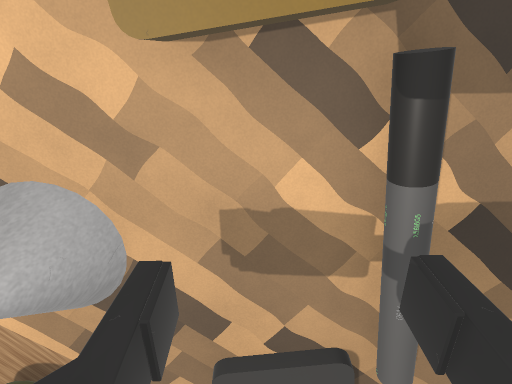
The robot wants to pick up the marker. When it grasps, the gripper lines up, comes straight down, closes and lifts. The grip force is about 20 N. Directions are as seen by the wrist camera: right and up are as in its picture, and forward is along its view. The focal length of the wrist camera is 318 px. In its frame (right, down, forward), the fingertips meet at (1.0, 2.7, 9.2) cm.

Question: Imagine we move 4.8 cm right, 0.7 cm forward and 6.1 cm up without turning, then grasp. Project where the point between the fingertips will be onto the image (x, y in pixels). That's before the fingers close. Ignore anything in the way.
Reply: (440, 82)

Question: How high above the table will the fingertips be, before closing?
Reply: 0.5 cm

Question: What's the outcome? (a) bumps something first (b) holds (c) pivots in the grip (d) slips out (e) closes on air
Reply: b

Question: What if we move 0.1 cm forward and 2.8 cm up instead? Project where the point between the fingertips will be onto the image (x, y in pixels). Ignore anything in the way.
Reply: (289, 188)

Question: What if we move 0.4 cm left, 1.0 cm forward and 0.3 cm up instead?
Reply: (274, 268)
